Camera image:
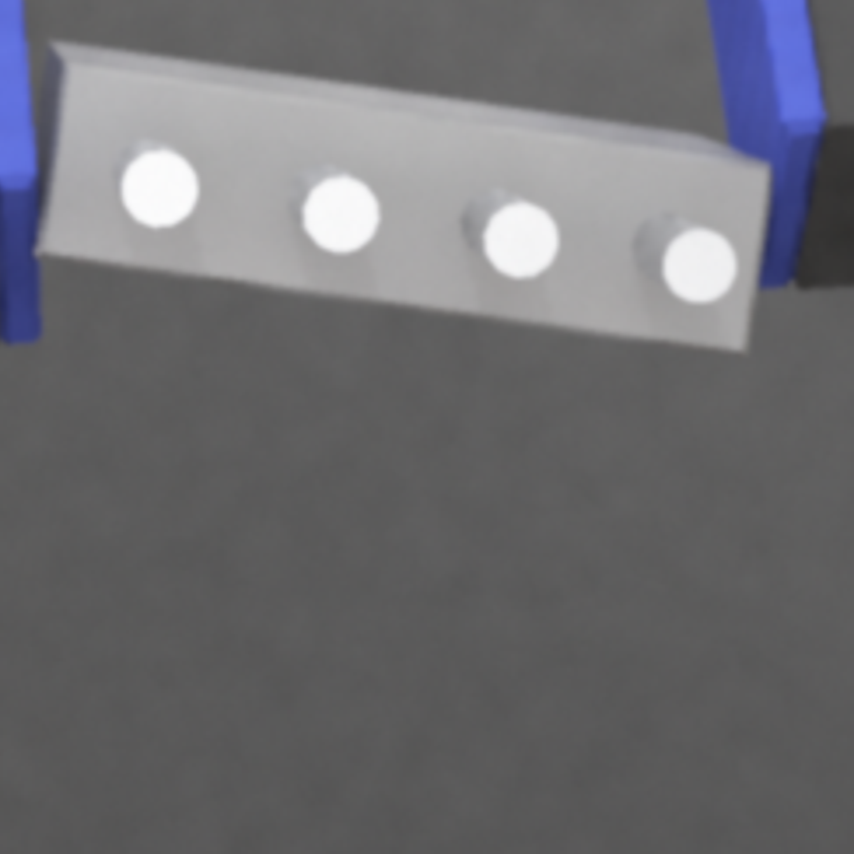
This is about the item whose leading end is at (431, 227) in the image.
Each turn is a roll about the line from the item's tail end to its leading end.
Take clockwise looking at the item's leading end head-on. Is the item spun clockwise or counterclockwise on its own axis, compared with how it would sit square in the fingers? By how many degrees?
12° clockwise
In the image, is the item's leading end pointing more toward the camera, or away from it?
Toward
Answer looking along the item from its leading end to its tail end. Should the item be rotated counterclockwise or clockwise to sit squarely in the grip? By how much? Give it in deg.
12° counterclockwise
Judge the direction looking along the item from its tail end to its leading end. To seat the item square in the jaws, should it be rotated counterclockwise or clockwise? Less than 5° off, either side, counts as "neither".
Clockwise
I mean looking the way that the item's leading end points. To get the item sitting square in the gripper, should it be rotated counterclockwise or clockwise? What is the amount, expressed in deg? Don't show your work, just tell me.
12° clockwise
